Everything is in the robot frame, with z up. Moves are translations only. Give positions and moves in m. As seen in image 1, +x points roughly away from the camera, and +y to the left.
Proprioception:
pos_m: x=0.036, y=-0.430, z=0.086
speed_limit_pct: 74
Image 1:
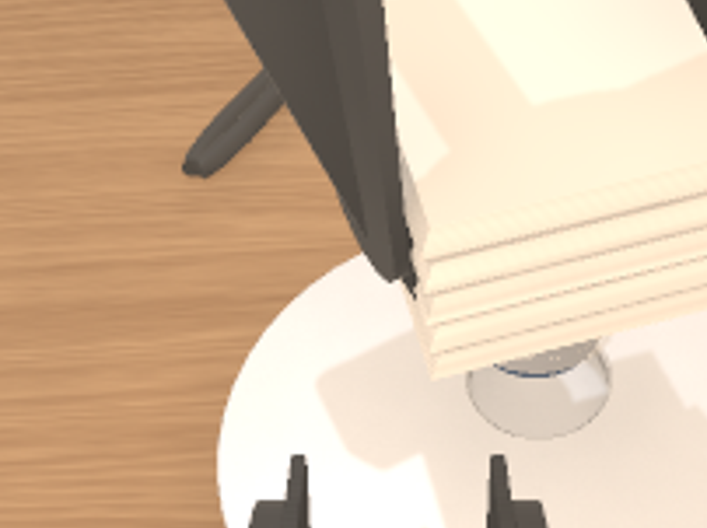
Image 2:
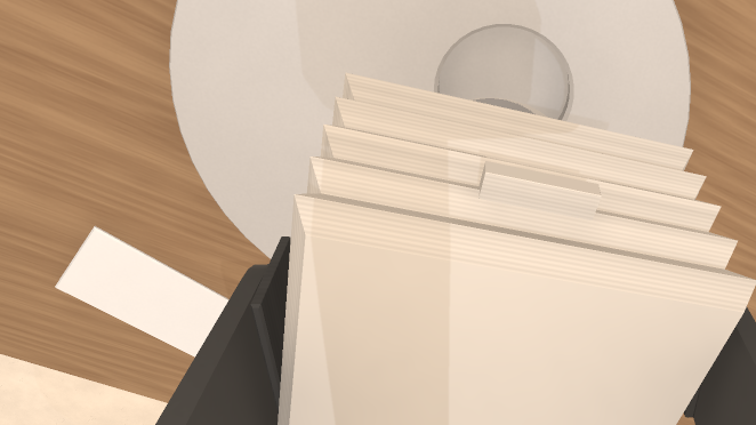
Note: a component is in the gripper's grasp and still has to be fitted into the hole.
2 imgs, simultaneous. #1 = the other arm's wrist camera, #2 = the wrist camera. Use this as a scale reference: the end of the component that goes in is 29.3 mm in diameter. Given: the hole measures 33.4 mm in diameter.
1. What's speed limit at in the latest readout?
74%
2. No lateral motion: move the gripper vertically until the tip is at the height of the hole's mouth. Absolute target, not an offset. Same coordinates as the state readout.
x=0.036, y=-0.430, z=0.059
